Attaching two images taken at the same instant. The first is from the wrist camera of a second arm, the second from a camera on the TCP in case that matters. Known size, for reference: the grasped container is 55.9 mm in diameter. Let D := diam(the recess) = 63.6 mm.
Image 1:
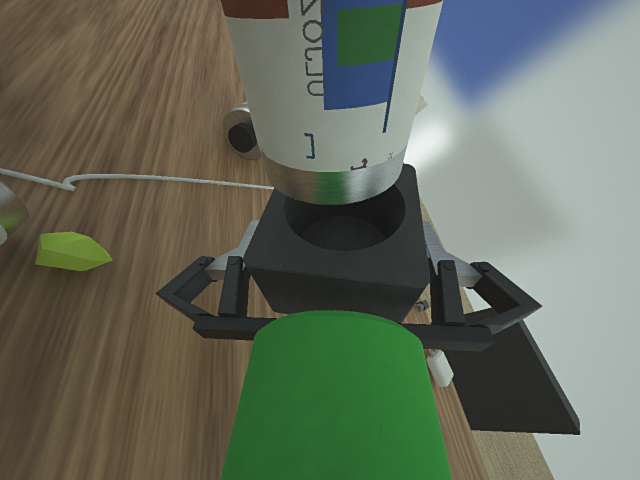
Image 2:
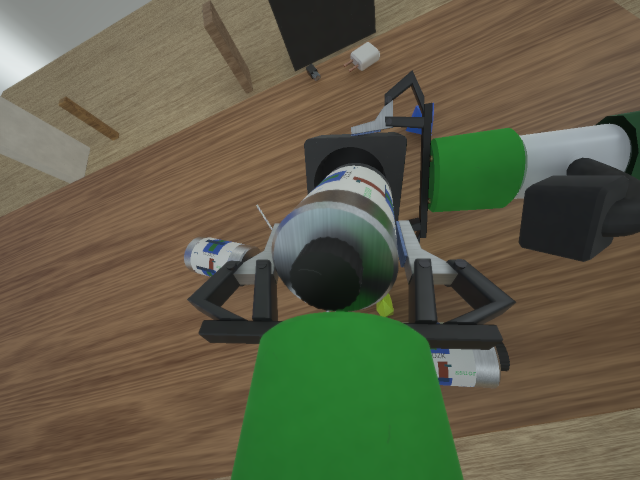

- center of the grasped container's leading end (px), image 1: (332, 165)
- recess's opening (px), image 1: (343, 201)
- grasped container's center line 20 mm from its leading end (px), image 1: (331, 115)
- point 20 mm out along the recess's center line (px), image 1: (344, 169)
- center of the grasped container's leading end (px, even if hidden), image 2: (354, 199)
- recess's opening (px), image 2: (349, 185)
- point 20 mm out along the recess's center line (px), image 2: (347, 191)
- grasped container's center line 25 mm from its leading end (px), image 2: (351, 209)
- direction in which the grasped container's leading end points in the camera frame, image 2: [0.24, -0.45, 0.86]
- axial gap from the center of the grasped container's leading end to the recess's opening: 26.5 mm
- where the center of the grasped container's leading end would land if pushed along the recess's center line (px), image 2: (356, 190)
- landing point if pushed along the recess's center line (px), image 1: (333, 210)
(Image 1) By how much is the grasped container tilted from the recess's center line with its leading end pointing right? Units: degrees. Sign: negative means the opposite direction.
0
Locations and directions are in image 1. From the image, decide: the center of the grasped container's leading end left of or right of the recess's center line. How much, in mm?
5.3 mm left
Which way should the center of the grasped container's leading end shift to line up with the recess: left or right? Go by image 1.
right
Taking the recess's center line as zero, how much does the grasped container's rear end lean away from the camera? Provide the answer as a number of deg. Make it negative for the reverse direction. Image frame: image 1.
+3
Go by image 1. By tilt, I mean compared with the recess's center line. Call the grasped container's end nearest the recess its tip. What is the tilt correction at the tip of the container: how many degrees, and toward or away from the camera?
3° away from the camera
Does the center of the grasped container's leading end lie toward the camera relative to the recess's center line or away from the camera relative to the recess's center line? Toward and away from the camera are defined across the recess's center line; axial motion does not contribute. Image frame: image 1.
toward
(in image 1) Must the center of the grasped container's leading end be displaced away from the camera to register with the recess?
yes
